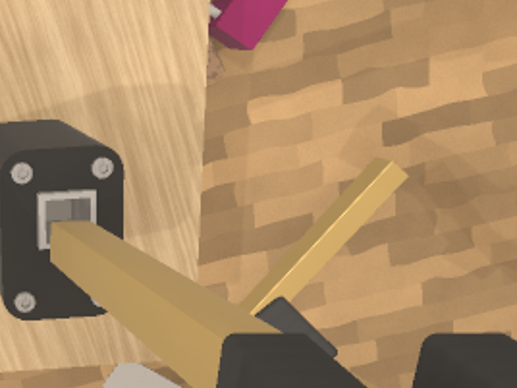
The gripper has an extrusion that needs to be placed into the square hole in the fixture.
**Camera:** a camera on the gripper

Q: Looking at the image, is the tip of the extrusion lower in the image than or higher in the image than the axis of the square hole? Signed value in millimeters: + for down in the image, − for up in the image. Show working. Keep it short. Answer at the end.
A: Tip at (70, 241), square hole at (68, 220)
Gap along the axis ≈ 2.7 mm
Pushed straight in, it lands at (68, 238)
Its miss has a component of 17.4 px down in the image
Scale that way ≈ 3.95 px/mm
Offset = 17.4 / 3.95 = 4.4 mm
So: 4.4
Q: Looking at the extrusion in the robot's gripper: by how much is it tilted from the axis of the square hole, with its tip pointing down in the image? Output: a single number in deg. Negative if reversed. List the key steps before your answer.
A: Tip at (70, 241)
50 mm back along its center line: (163, 308)
If it were straight, that would be at (140, 328)
The difference has a component of 18.8 px up in the image
At about 5.46 px/mm, that's 18.8 / 5.46 = 3.4 mm
Its rear end leans asin(3.4 / 50) = 4° that way, so its tip points down in the image
So: 4
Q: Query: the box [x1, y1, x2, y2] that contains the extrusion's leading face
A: [49, 220, 91, 262]
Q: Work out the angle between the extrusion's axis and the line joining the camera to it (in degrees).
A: 22 degrees
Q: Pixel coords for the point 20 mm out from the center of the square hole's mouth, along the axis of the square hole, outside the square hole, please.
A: (89, 245)
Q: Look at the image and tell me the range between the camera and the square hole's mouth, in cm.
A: 17.2 cm
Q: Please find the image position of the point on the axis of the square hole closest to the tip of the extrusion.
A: (70, 223)
